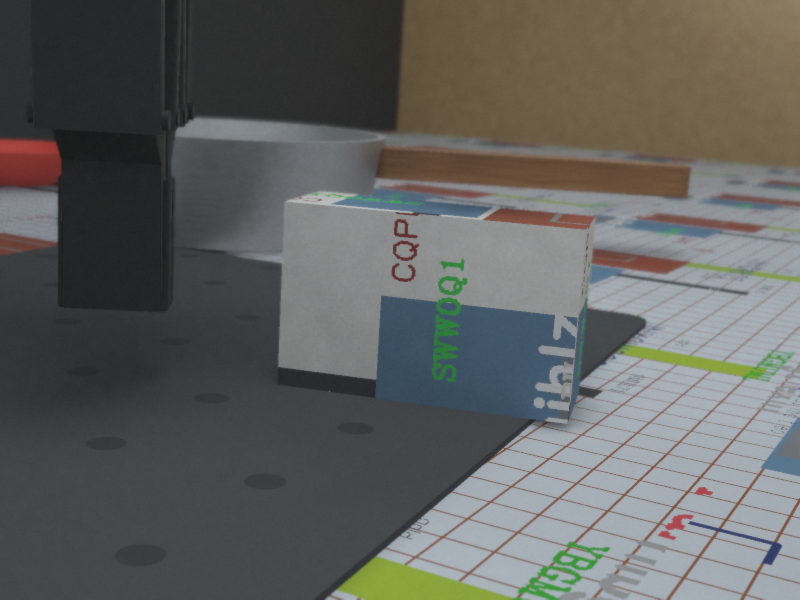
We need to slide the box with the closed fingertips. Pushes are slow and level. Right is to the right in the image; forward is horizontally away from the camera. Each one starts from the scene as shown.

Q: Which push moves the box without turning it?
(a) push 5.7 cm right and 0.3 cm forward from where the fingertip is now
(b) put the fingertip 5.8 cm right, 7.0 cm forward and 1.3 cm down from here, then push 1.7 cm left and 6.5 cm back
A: (a)

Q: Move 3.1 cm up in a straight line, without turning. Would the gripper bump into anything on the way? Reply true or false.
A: false

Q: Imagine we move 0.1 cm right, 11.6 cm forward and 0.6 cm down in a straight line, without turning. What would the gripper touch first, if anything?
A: Nothing

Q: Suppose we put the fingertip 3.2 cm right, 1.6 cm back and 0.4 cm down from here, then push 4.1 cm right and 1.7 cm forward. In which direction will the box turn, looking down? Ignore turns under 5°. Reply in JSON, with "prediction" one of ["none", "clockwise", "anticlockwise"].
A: {"prediction": "clockwise"}

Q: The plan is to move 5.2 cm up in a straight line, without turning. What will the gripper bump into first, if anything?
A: Nothing

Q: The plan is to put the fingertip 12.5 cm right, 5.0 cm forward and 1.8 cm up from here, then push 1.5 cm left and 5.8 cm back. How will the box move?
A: It slides, and turns clockwise by about 35° (seen from above).

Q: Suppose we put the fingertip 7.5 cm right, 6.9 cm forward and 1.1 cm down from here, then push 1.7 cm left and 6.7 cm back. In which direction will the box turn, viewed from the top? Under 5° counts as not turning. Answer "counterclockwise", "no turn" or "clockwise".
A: counterclockwise
